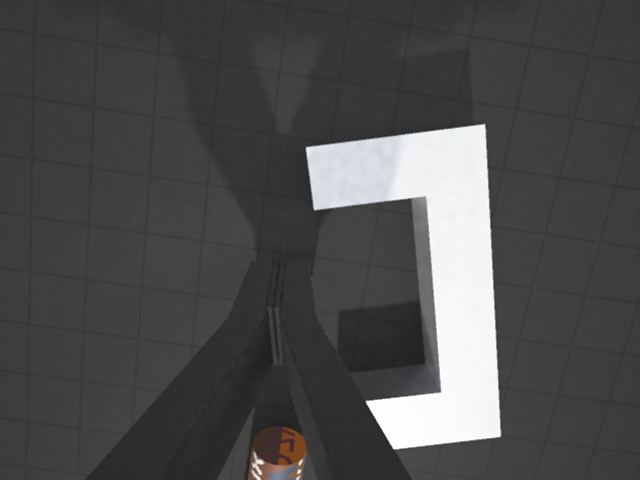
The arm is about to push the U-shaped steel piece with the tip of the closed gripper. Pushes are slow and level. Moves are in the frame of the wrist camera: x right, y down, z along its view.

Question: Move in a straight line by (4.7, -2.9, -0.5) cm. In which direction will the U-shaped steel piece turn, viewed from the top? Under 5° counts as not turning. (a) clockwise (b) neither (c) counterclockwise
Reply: a

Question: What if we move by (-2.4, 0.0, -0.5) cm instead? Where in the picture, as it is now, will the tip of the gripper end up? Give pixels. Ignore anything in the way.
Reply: (184, 291)
